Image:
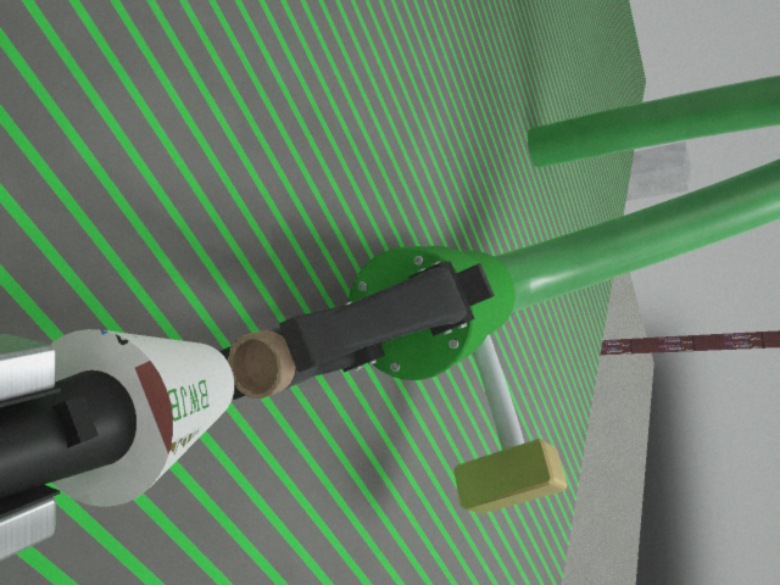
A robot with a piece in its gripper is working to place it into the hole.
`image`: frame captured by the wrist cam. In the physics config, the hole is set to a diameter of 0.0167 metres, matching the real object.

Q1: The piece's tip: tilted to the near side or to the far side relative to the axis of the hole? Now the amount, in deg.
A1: 8.1 degrees to the far side
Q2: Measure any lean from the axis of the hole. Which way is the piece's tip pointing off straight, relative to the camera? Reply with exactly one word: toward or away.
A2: away
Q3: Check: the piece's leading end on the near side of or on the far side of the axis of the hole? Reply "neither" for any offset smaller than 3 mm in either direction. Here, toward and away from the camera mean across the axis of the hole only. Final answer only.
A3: neither
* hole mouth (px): (254, 366)
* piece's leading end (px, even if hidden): (211, 378)
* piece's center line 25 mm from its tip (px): (158, 396)
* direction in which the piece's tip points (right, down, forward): [0.26, -0.04, 0.96]
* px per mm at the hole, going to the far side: 2.6
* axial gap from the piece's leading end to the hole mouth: 17.6 mm
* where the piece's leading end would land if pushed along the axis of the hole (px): (247, 366)
